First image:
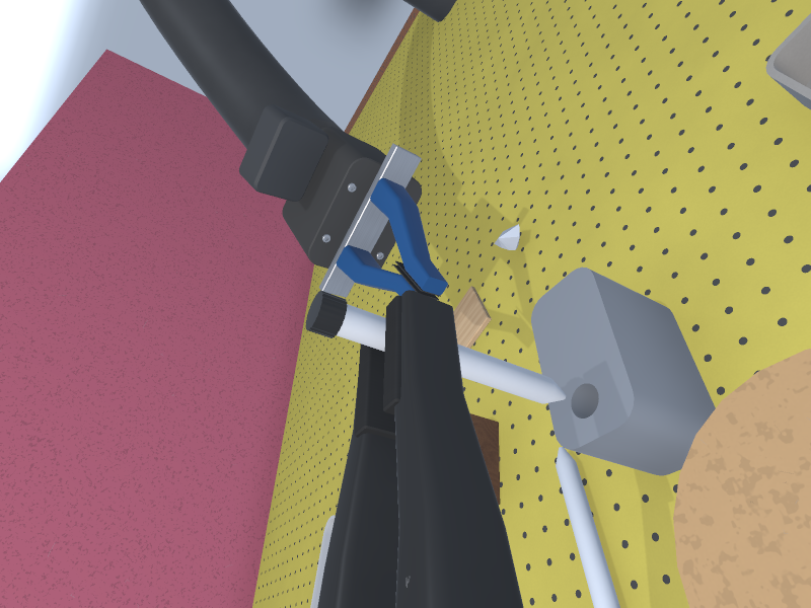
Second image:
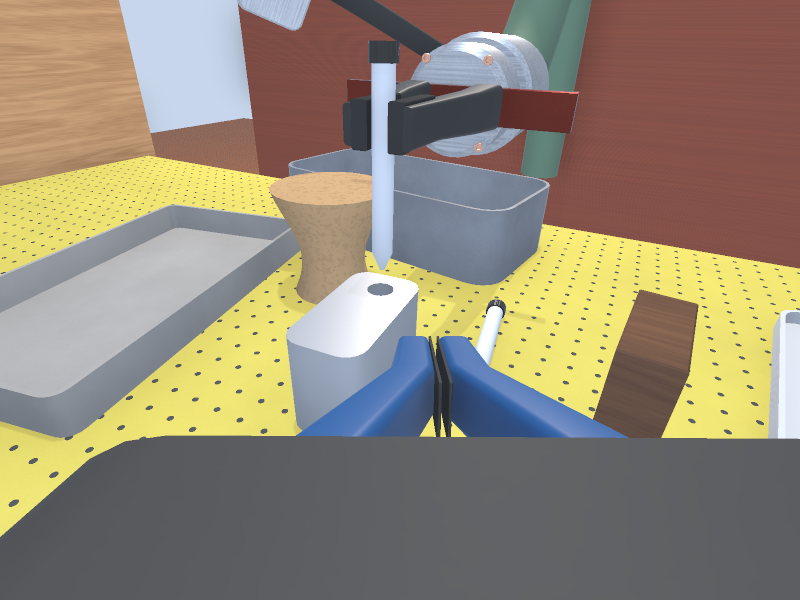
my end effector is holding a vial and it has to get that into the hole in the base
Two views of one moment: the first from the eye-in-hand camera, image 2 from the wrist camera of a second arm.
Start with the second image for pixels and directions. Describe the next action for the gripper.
It's lined up and straight, so slide it straight in.
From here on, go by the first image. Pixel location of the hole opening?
[584, 400]
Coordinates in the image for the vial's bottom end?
[563, 396]
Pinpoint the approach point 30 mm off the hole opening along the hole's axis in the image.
[518, 377]
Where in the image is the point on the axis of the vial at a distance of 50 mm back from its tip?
[441, 354]
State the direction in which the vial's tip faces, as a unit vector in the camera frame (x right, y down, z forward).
[0.86, 0.33, 0.39]
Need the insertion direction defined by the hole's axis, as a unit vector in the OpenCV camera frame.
[0.86, 0.33, 0.39]
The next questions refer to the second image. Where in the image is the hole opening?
[380, 289]
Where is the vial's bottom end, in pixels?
[382, 269]
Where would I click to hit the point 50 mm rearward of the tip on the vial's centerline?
[383, 158]
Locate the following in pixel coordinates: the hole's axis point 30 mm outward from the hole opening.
[380, 229]
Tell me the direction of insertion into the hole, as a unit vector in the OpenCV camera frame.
[-0.02, 0.87, 0.50]
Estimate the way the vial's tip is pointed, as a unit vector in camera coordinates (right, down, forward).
[-0.02, 0.87, 0.49]
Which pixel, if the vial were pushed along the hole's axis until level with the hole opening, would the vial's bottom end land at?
[382, 288]
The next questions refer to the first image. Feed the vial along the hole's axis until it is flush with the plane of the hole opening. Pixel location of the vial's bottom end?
[584, 404]
